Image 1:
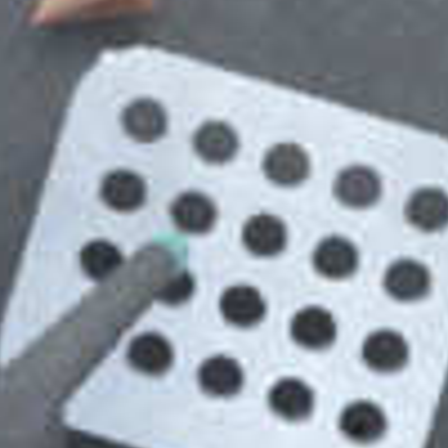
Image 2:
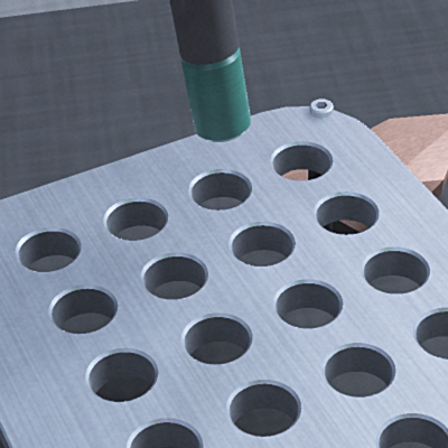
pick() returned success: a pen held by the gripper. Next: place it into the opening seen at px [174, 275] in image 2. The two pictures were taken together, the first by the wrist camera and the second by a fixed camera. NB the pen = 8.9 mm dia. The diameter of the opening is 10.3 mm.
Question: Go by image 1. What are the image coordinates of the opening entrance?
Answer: (171, 285)
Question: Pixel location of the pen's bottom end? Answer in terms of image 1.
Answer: (169, 251)
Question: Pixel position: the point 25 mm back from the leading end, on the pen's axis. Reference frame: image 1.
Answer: (142, 278)
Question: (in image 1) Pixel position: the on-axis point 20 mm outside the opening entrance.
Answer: (166, 307)
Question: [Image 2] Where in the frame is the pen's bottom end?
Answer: (223, 130)
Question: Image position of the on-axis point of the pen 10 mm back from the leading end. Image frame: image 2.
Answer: (213, 73)
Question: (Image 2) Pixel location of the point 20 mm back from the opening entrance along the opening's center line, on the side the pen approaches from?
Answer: (164, 181)
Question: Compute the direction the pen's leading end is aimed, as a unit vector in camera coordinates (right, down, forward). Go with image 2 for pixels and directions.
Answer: [0.16, 0.75, 0.64]
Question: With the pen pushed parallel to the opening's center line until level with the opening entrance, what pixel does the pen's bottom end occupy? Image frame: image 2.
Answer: (230, 242)
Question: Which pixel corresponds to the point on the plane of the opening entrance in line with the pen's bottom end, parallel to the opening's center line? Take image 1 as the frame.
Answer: (174, 230)
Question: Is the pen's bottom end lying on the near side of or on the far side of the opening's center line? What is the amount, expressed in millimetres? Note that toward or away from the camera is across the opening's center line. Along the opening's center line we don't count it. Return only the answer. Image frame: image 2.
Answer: far side, 7 mm
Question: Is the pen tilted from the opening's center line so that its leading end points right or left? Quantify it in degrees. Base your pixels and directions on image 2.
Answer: right, 6°
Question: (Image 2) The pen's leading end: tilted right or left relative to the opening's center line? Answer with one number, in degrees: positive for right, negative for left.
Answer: 6
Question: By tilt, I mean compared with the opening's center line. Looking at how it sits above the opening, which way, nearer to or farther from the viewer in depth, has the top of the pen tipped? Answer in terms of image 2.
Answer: Away from the viewer
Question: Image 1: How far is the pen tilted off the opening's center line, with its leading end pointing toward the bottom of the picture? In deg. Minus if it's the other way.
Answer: 0
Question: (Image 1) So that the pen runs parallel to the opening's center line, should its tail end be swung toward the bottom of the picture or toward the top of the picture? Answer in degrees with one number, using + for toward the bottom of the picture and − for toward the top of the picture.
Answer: 0
